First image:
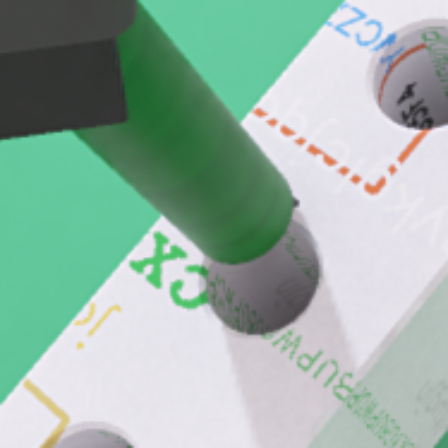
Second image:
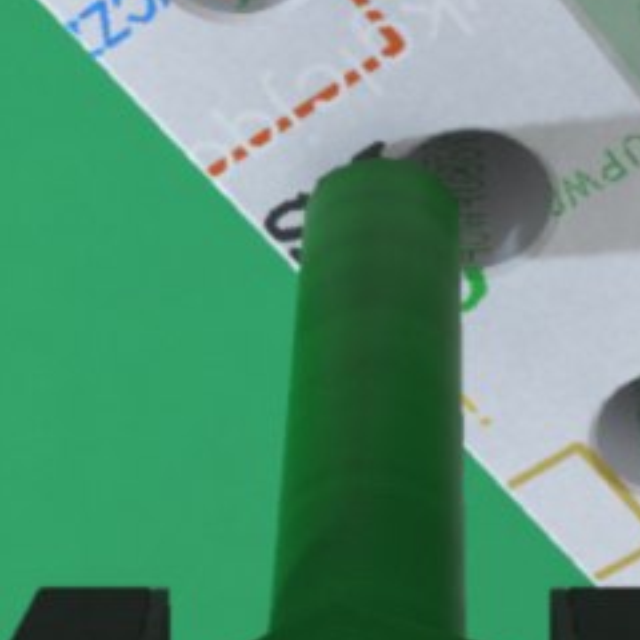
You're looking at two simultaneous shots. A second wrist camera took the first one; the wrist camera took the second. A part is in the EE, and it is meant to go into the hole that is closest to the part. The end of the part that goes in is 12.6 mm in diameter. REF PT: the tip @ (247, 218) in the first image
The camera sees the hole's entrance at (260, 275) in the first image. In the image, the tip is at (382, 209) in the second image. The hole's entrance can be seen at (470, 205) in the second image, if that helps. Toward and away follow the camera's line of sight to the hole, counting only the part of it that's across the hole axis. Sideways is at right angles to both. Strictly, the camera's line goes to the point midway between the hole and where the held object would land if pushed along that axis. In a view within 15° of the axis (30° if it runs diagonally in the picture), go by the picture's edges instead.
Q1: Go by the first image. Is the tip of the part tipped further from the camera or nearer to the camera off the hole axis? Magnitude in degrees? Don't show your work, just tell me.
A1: nearer, 3 deg

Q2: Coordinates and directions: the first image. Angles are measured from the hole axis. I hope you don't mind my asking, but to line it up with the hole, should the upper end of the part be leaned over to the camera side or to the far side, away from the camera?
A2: Camera side

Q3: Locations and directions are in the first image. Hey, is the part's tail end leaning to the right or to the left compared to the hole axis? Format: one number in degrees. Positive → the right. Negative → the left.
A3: -2

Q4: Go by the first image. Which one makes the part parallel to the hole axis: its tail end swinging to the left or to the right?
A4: right

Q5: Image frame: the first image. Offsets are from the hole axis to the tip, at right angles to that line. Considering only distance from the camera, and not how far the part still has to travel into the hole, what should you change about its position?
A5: Move it closer to the camera

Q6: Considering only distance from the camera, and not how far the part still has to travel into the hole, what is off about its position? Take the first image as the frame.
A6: It is too far from the camera
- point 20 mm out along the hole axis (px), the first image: (194, 201)
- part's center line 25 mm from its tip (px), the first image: (147, 113)
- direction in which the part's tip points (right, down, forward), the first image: [0.32, 0.36, 0.88]
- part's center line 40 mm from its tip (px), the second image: (369, 563)
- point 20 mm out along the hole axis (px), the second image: (480, 351)
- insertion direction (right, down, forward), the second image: [0.00, -0.55, 0.84]
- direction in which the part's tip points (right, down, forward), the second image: [0.02, -0.59, 0.80]
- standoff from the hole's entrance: 0.4 mm
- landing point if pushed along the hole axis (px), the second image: (382, 207)
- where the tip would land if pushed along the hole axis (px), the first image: (248, 220)
